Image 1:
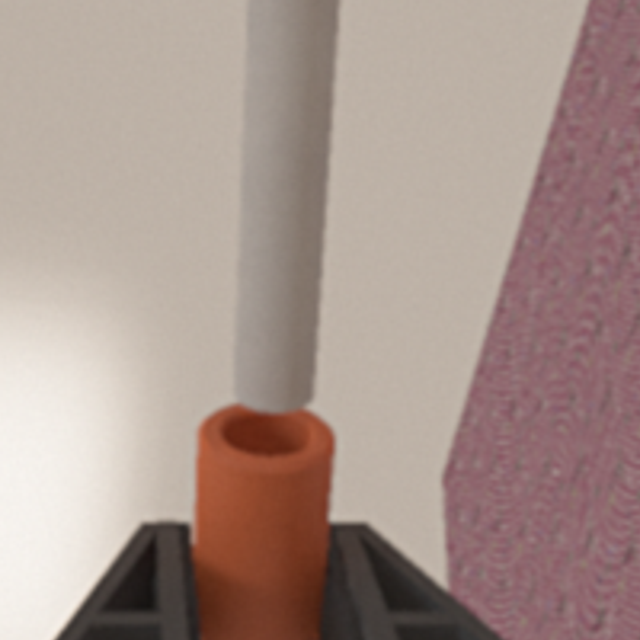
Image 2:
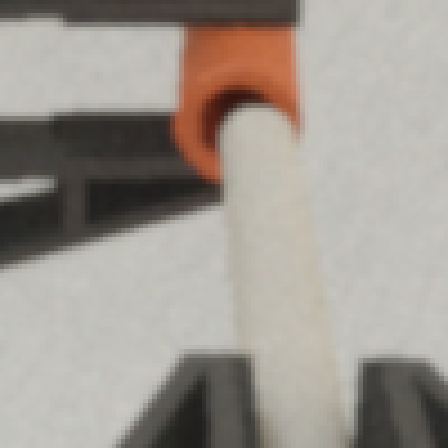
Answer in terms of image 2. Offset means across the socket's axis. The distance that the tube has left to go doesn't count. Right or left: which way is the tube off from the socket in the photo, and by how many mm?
Right, 1.5 mm
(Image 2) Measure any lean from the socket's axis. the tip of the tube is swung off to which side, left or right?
left
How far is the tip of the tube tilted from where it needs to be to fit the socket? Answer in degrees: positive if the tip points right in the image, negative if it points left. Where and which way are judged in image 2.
-2.0°
